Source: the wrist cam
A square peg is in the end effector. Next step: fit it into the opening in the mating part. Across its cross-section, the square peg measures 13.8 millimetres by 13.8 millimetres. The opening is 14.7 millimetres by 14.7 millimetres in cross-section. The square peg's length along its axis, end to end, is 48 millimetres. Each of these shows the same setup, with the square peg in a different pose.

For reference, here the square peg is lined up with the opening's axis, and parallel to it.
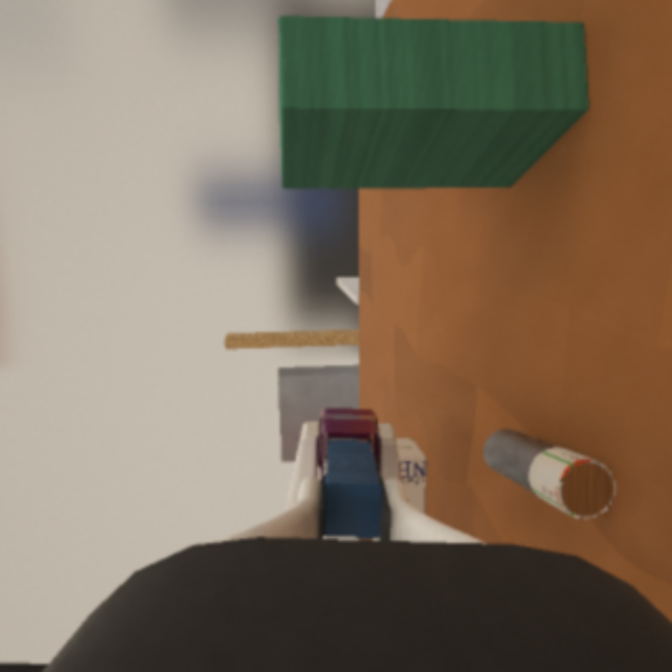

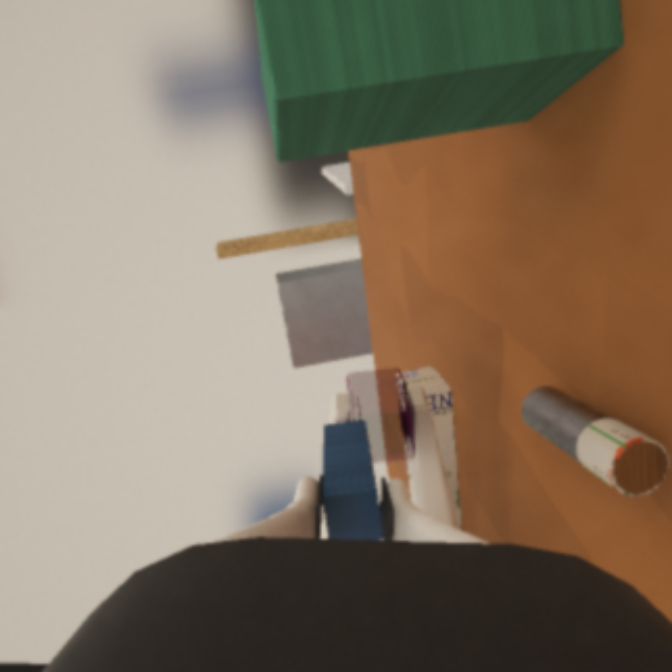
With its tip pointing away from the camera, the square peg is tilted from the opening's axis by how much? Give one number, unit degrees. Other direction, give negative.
0.0

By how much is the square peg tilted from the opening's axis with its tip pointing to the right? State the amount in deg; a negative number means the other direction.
0.0

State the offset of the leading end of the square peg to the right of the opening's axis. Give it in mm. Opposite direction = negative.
-12.7

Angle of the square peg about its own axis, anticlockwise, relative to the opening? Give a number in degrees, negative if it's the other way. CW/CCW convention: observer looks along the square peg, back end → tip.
1.3

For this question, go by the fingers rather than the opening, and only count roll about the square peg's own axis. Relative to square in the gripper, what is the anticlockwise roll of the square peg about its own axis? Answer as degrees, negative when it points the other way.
8.9
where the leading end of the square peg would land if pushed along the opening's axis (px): (346,441)

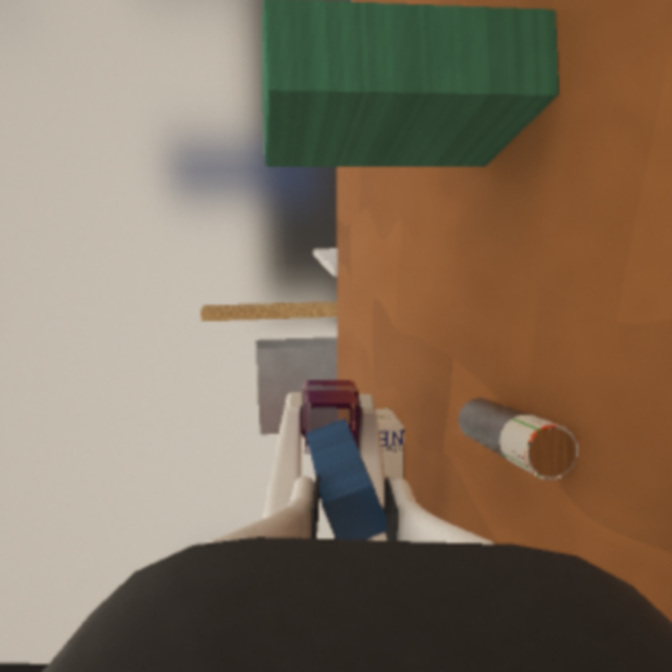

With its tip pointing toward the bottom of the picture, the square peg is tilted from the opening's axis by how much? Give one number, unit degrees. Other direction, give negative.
-6.7

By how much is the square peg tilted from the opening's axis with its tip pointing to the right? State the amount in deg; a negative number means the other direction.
-5.4

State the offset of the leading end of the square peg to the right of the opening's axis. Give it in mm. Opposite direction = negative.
-0.1

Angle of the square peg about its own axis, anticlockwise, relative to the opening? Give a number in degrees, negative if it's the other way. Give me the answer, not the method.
21.8

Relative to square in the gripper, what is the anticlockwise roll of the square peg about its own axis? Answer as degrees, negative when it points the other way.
21.1

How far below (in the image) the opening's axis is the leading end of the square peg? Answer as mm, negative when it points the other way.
1.7
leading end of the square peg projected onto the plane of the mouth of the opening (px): (331,434)

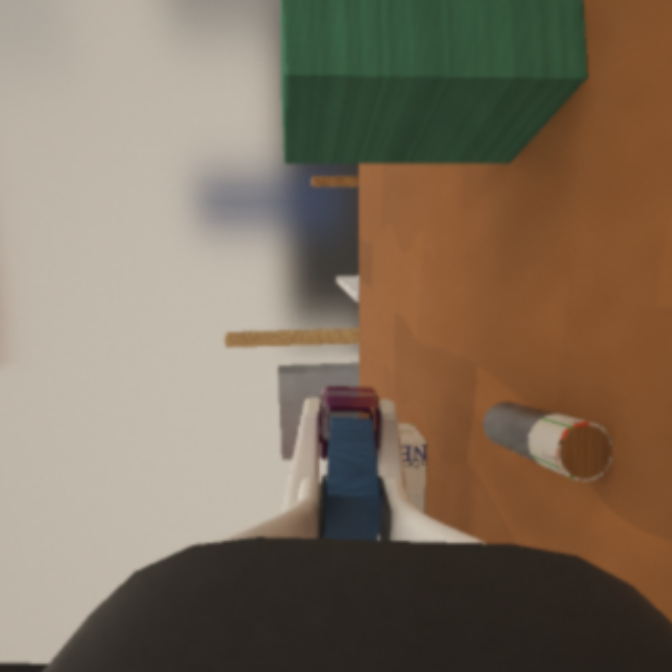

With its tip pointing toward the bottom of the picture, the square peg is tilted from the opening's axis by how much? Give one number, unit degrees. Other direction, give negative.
-13.0

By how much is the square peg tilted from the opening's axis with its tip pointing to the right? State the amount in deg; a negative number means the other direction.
0.7

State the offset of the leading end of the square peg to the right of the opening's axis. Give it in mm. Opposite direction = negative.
0.1

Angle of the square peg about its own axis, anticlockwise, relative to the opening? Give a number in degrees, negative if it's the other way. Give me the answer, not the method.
0.0

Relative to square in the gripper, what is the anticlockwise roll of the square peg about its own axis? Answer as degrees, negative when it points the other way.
0.0

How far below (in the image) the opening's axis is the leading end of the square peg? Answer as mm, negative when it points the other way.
0.0
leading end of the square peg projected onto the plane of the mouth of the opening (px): (350,434)

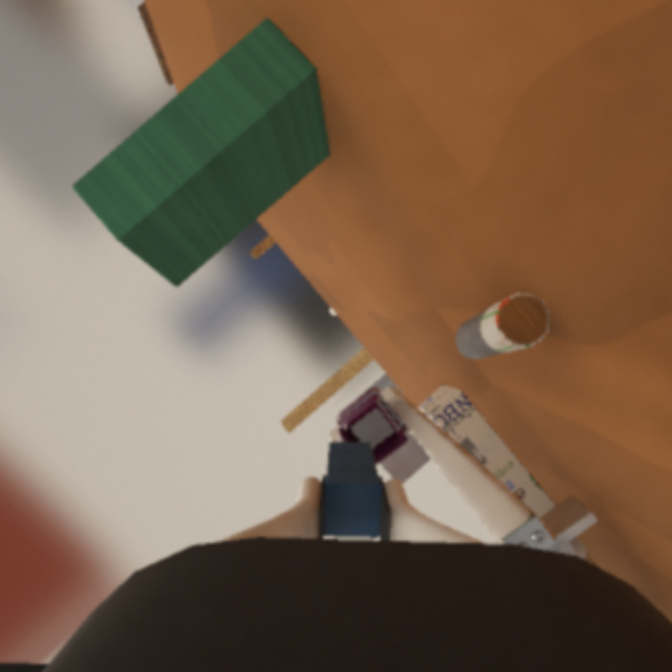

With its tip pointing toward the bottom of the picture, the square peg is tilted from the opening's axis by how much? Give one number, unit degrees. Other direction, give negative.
-1.5

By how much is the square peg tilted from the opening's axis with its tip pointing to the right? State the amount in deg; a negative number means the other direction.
-1.7

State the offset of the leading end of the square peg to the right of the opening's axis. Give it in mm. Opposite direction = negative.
-8.5

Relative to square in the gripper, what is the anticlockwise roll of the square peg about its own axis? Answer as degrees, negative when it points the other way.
0.0

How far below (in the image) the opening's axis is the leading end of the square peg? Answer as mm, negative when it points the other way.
5.2
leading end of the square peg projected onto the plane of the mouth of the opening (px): (349,449)
